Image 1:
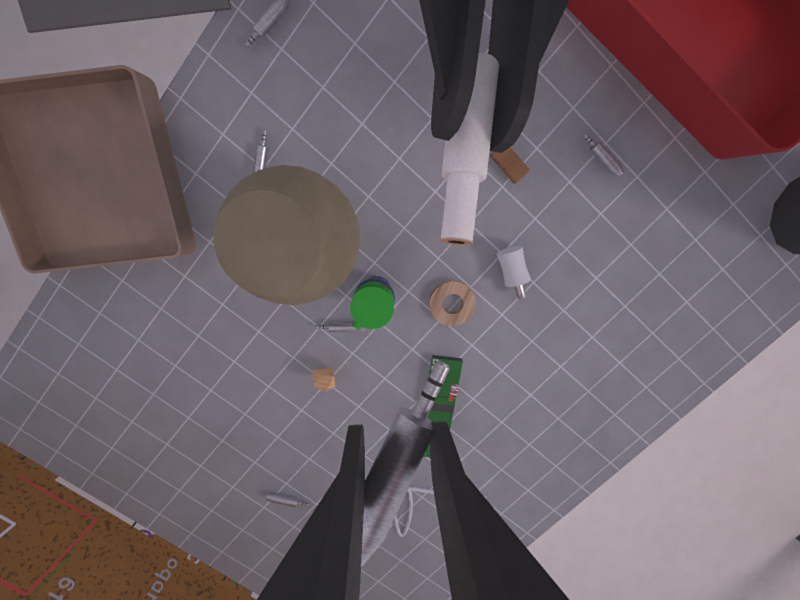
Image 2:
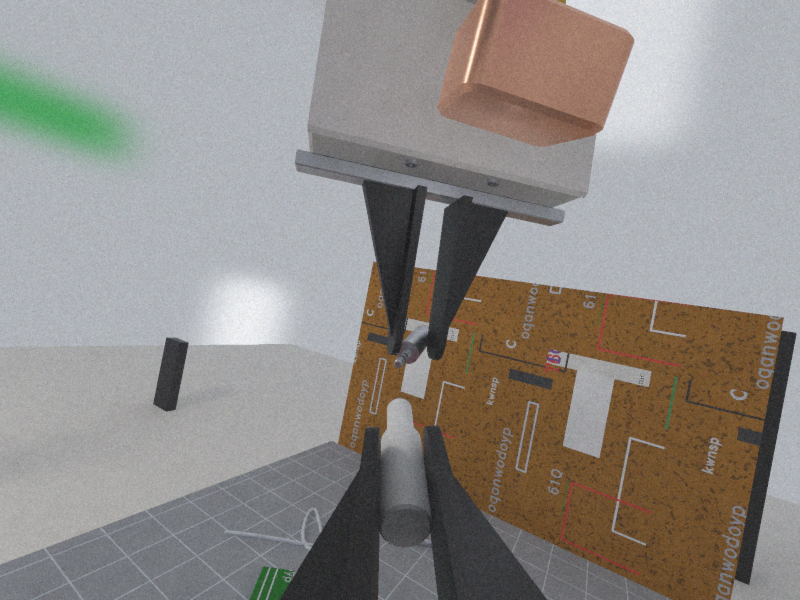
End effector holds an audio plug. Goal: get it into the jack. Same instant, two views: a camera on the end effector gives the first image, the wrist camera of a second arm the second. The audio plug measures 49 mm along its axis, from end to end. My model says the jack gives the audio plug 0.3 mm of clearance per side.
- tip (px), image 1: (443, 363)
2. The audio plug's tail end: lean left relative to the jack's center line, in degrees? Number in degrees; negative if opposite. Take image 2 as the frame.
-18
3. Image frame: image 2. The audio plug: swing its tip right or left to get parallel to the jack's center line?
right
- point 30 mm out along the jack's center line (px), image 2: (397, 365)
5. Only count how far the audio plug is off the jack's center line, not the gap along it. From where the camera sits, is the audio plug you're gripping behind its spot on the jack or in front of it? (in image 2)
In front
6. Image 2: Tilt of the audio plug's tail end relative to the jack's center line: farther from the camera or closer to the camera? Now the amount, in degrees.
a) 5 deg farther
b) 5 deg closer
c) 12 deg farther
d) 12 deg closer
a
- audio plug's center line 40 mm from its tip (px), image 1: (369, 520)
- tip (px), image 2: (397, 364)
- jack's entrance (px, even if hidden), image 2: (399, 408)
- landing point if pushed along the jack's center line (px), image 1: (457, 241)
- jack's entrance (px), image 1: (456, 242)
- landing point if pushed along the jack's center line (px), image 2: (400, 405)
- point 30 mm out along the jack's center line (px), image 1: (442, 369)
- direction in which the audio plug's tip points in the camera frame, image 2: [-0.29, 0.18, -0.94]
